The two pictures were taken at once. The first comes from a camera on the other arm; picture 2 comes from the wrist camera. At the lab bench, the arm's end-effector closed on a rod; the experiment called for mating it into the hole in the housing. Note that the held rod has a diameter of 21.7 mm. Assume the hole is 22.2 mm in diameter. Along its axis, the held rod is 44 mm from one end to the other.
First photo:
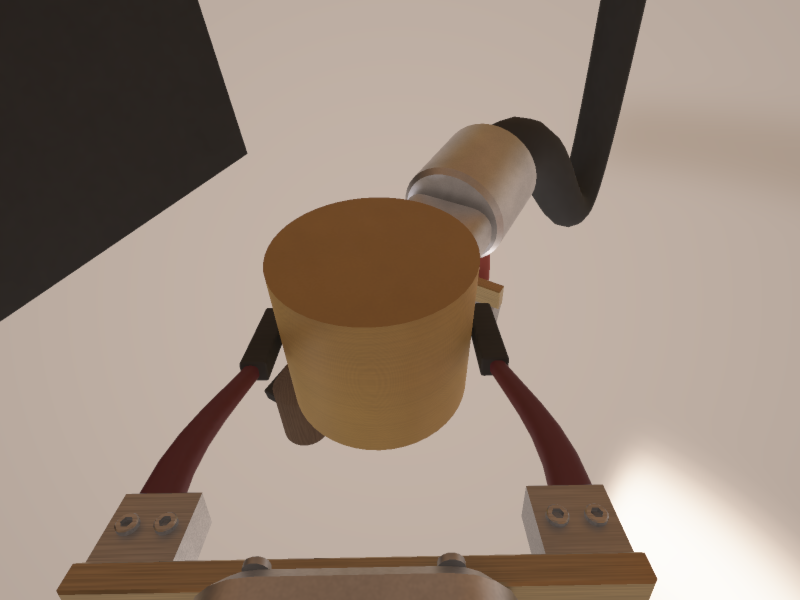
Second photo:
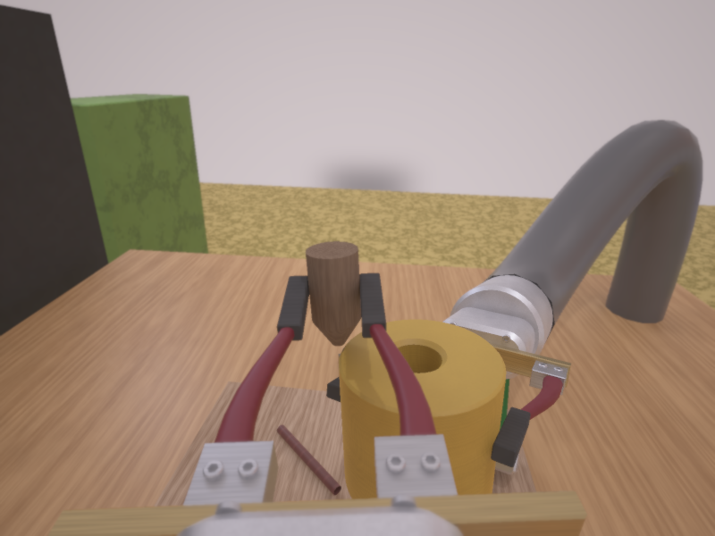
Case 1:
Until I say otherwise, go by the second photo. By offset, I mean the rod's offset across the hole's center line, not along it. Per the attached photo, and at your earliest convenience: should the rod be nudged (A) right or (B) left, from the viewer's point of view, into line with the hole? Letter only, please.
A
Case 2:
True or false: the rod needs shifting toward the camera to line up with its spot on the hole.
True
